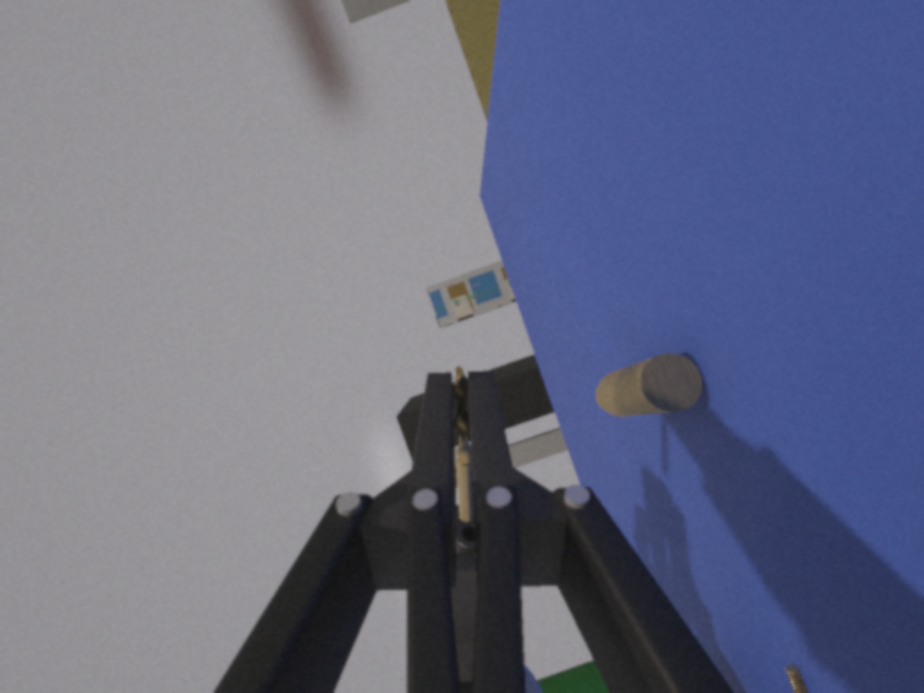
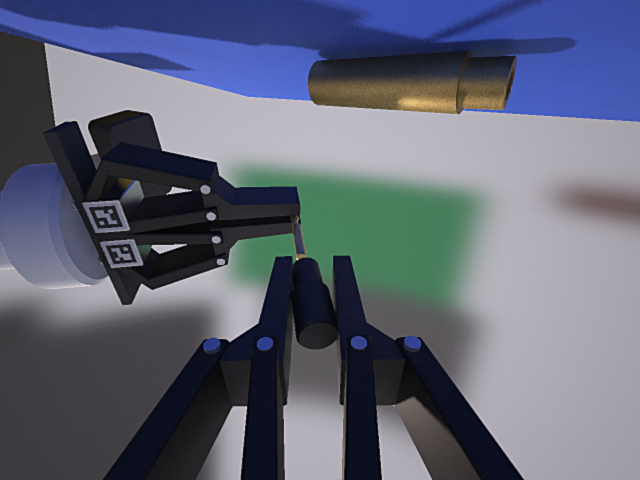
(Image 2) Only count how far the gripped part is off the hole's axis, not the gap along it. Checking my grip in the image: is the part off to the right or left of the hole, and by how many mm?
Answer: Left, 1 mm
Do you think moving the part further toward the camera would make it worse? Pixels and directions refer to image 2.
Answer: No
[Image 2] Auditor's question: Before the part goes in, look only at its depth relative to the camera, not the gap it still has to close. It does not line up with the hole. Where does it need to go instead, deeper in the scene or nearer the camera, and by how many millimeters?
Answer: Nearer the camera, 1 mm
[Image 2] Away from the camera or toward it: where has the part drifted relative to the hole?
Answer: Away from it
